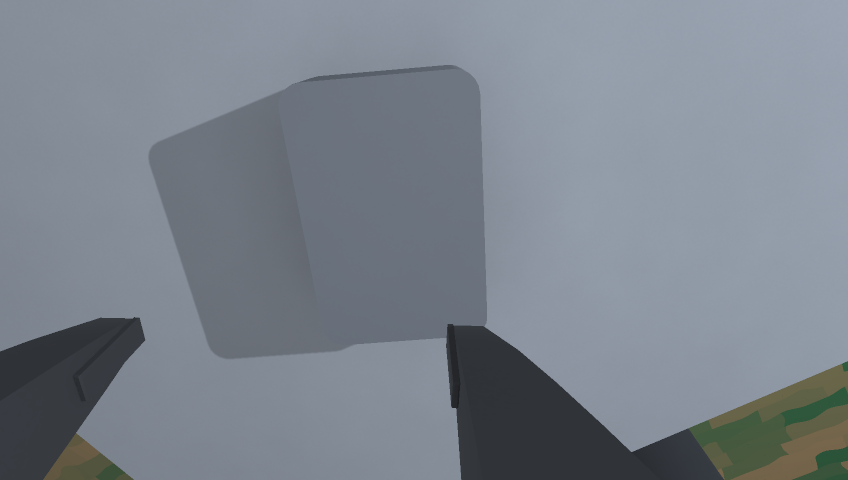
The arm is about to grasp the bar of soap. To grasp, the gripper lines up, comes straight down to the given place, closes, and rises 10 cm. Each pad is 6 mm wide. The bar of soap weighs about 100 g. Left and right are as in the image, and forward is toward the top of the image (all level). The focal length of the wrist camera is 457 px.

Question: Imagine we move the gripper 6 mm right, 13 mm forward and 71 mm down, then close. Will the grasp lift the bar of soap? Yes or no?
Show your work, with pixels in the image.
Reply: Open fingertips: (266, 179) and (453, 184)
Their height above the table: 5 mm
Way in: a finger hits the bar of soap at (458, 211).
Answer: No

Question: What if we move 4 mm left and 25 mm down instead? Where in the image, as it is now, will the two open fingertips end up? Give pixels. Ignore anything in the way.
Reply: (181, 274) and (427, 280)

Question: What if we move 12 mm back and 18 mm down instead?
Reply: (192, 326) and (442, 332)
